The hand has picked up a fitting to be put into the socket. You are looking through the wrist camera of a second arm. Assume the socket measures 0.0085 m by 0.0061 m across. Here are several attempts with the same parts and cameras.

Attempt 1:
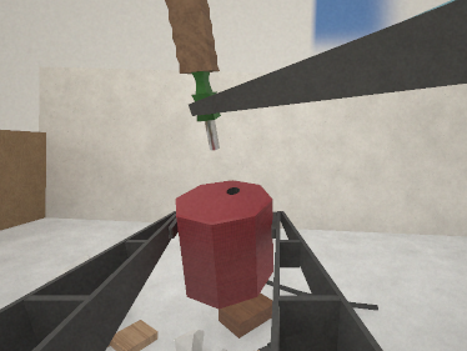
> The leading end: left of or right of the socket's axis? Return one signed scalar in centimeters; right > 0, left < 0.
-0.75
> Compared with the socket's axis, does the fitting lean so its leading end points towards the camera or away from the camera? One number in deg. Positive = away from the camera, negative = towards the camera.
-1
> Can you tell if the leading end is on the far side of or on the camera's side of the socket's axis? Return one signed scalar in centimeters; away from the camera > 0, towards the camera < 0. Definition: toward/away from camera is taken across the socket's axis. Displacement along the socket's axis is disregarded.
2.19
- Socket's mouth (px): [233, 190]
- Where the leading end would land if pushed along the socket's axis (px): [216, 176]
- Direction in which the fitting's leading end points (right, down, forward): [0.10, 0.95, 0.28]

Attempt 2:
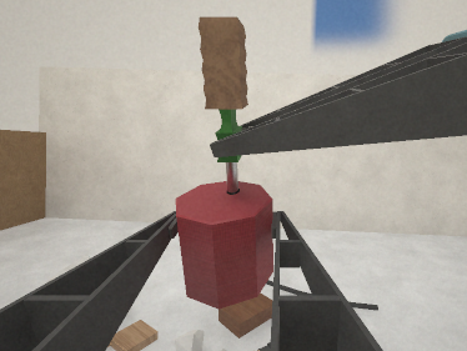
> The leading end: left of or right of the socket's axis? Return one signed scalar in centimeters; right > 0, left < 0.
0.00
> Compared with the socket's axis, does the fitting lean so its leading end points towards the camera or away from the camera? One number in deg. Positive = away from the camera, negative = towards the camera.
0
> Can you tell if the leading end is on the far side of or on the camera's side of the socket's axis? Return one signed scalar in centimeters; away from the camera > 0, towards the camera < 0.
0.04
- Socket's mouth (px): [233, 190]
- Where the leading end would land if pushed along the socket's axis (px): [233, 190]
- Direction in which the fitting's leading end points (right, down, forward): [0.00, 0.96, 0.28]

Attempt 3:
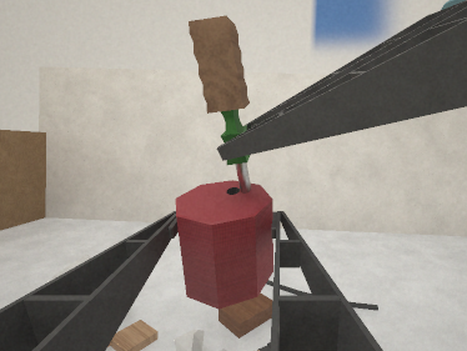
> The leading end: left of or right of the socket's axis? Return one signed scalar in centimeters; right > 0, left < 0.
0.60
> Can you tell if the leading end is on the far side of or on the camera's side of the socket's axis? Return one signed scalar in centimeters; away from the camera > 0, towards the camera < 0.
-0.12
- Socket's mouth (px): [233, 190]
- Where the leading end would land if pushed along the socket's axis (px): [246, 191]
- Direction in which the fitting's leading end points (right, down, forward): [0.13, 0.94, 0.30]

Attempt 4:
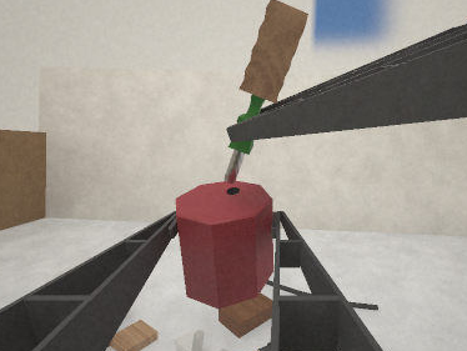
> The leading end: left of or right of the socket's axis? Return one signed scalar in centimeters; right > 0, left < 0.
-0.14
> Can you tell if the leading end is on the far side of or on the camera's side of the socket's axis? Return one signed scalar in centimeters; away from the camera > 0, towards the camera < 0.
-0.60
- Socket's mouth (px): [233, 190]
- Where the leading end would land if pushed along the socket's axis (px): [230, 196]
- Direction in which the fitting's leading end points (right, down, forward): [-0.36, 0.91, 0.22]

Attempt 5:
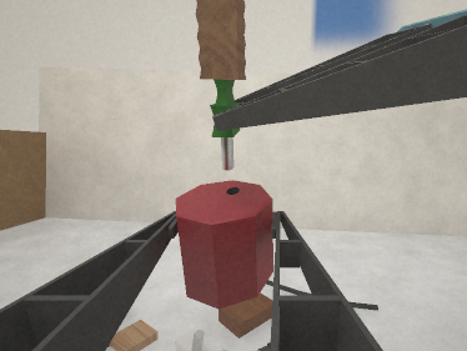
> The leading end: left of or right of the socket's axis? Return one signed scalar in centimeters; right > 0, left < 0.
-0.16
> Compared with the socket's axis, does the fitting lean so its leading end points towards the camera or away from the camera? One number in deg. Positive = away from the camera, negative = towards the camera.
0
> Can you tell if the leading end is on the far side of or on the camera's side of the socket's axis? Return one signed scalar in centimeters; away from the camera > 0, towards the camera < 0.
-0.05
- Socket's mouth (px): [233, 190]
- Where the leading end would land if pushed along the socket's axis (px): [229, 191]
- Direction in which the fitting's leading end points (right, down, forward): [-0.02, 0.96, 0.28]

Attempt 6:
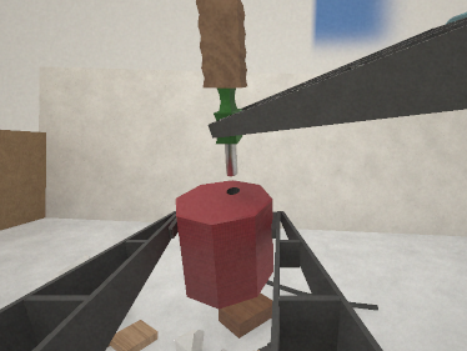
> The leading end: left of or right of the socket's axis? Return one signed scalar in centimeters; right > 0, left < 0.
0.00
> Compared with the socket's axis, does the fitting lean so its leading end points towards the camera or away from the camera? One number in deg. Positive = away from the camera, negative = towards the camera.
0
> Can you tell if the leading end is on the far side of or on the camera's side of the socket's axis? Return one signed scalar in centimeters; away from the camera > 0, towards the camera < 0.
0.00
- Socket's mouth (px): [233, 190]
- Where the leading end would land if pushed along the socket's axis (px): [233, 190]
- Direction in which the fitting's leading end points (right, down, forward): [0.00, 0.96, 0.28]

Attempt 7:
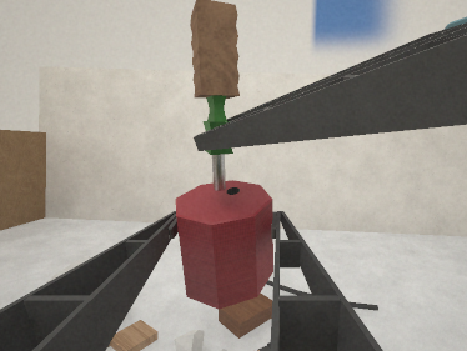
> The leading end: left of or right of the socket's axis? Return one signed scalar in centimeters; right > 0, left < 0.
-0.59
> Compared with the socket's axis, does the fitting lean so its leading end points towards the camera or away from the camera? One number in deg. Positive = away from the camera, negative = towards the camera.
-8
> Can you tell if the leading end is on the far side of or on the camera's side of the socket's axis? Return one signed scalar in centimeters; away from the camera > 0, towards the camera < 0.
-0.83
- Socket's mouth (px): [233, 190]
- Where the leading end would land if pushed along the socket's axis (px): [220, 199]
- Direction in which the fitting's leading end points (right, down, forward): [0.00, 0.99, 0.15]

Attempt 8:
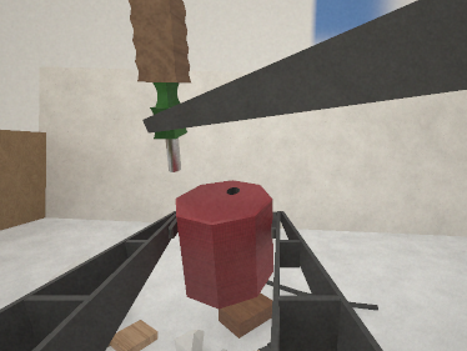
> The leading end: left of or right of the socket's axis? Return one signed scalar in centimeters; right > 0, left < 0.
-2.47
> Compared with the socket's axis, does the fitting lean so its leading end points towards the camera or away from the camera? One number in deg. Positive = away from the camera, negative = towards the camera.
-1
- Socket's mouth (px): [233, 190]
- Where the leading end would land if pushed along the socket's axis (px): [177, 190]
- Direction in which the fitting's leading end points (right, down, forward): [-0.02, 0.97, 0.26]
